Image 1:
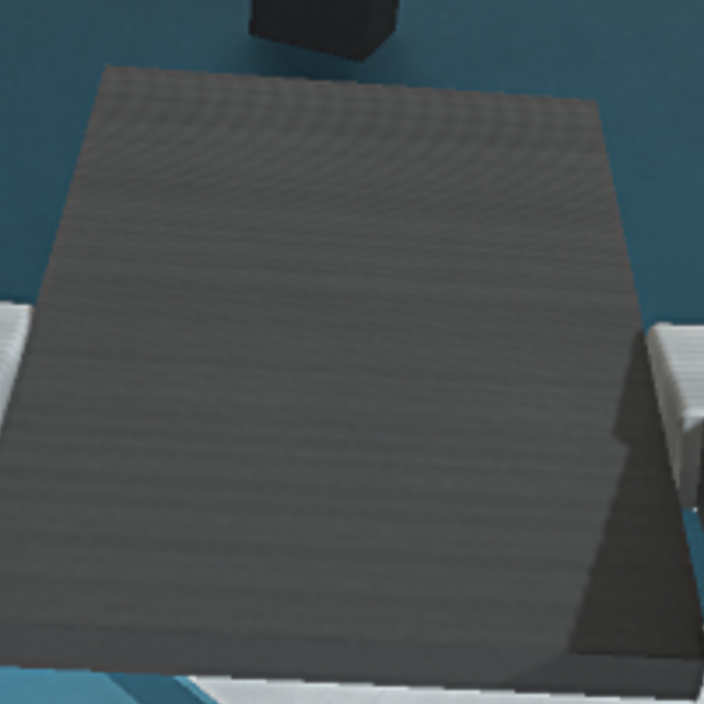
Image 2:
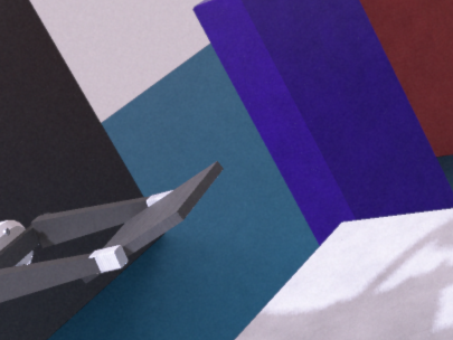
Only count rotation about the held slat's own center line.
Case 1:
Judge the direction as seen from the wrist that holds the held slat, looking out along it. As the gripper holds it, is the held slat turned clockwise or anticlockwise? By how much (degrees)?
Clockwise, 3°
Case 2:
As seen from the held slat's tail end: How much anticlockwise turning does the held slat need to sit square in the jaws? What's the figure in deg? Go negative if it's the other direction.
+3
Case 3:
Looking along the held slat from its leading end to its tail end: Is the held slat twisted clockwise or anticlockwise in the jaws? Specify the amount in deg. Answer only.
Anticlockwise, 3°
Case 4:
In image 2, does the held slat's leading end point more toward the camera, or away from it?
Toward
